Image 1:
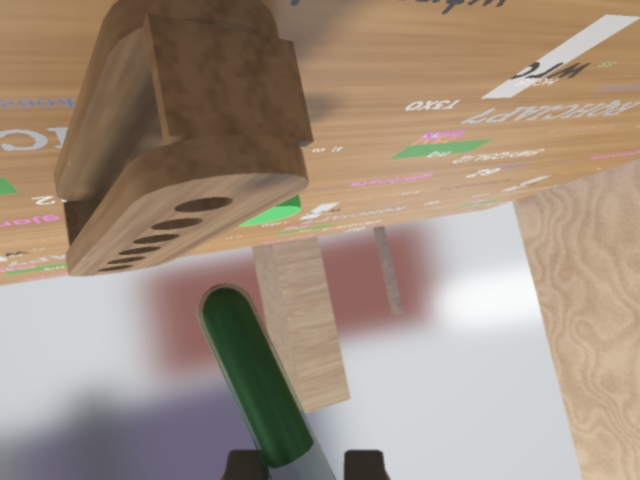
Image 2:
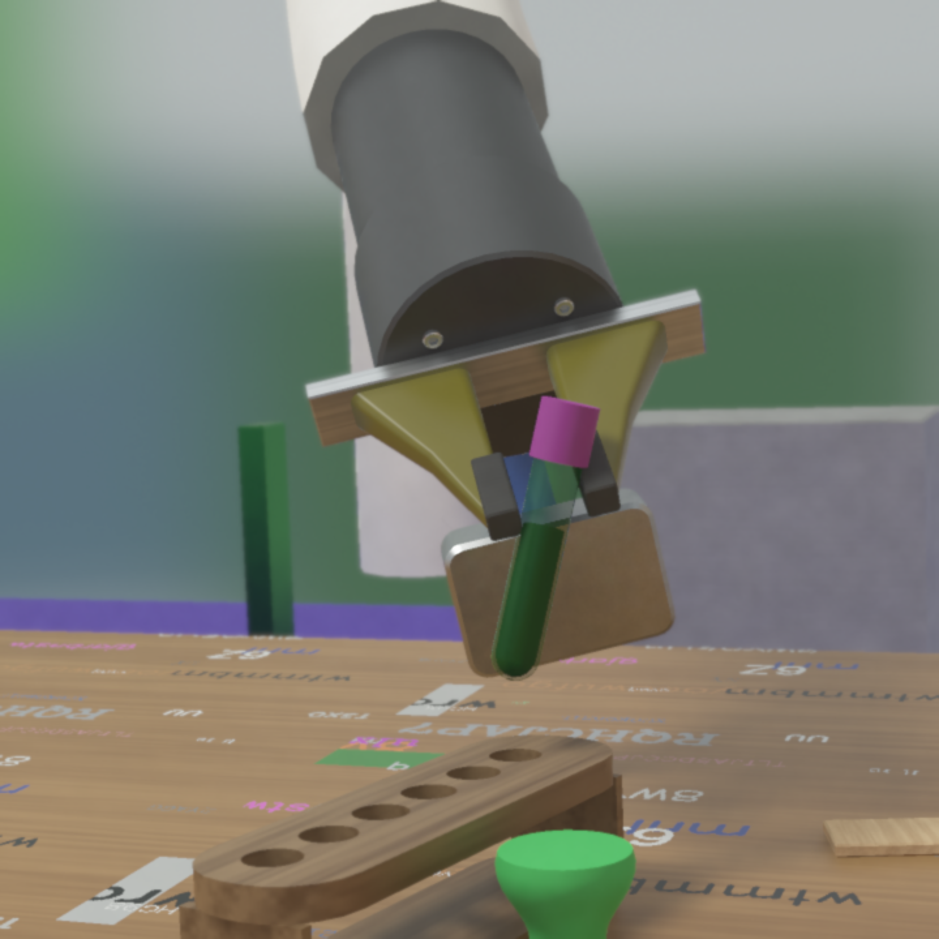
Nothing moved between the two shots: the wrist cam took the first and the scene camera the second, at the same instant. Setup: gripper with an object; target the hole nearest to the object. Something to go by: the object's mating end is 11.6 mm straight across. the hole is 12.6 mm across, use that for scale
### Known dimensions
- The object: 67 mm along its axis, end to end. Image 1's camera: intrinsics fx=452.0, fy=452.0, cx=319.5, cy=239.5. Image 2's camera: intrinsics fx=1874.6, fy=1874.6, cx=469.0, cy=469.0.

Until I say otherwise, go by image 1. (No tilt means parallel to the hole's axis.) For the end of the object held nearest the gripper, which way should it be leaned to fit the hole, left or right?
left

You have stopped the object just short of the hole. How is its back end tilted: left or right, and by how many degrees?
Right, 14°

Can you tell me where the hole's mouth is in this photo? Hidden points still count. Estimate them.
(204, 205)

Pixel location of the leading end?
(214, 286)

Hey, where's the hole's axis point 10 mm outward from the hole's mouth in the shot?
(212, 250)

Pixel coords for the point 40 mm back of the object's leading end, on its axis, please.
(297, 466)

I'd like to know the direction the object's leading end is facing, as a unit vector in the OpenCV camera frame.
[-0.44, -0.90, 0.09]

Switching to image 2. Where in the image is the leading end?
(510, 679)

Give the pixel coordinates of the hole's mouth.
(515, 755)

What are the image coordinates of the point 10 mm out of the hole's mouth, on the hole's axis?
(513, 713)

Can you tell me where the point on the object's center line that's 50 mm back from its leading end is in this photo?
(555, 473)

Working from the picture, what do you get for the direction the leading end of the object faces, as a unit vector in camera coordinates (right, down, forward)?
[-0.21, 0.97, 0.09]

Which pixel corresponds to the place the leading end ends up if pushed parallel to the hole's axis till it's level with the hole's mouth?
(513, 753)

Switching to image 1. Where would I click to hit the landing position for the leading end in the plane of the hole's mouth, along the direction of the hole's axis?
(200, 203)
